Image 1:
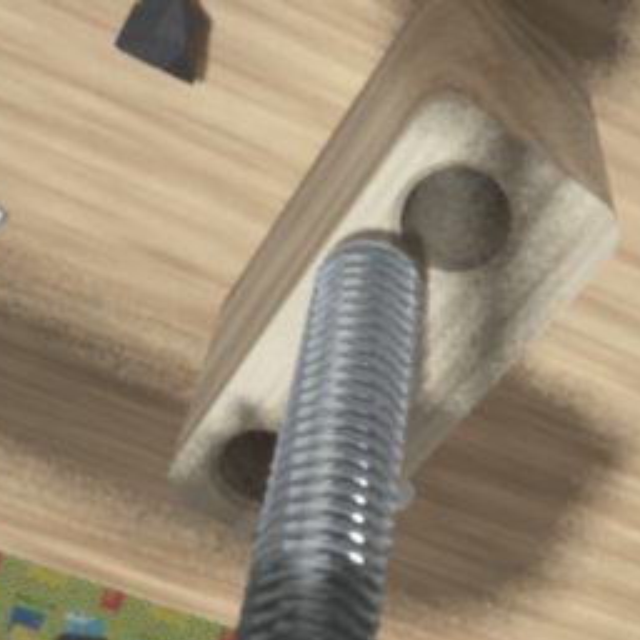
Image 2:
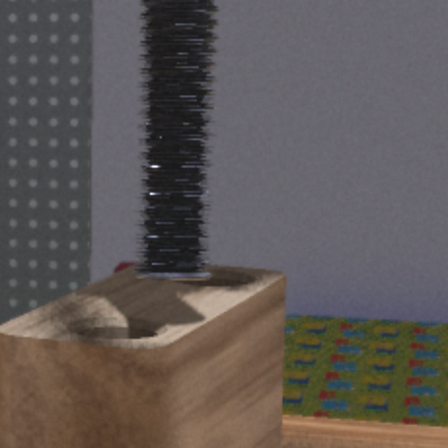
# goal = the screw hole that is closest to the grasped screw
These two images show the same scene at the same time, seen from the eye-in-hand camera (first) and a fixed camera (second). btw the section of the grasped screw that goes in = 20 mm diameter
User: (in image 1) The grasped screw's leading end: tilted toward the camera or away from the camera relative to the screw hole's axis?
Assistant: toward
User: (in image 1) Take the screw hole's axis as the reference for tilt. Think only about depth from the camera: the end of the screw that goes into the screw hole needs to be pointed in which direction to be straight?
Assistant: Away from the camera
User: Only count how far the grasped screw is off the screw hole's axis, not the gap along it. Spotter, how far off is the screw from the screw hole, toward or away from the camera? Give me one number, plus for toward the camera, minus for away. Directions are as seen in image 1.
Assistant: -6.8 mm
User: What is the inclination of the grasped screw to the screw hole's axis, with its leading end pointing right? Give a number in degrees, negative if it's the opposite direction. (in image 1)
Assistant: 2.1
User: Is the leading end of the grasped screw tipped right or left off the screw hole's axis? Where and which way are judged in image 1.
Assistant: right
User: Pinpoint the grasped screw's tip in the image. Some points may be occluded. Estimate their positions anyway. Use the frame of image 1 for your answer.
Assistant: [370, 284]
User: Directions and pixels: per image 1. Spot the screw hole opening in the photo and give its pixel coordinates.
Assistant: [455, 226]
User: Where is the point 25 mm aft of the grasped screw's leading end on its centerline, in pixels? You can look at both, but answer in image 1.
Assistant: [353, 375]
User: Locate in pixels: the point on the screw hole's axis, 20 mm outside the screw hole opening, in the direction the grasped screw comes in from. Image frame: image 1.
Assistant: [454, 280]
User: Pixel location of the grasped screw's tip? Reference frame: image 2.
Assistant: [171, 278]
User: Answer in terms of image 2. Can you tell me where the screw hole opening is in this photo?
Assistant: [116, 327]
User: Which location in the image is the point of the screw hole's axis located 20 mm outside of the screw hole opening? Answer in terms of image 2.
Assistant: [117, 248]
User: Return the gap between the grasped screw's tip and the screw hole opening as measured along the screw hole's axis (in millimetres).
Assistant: 10.9 mm
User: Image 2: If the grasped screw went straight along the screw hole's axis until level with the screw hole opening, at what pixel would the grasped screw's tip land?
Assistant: [171, 320]
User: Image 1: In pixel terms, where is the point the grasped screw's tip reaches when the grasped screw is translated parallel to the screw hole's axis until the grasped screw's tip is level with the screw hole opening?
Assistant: [373, 255]
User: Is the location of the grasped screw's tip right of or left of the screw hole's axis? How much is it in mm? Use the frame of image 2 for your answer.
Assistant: right, 13.2 mm
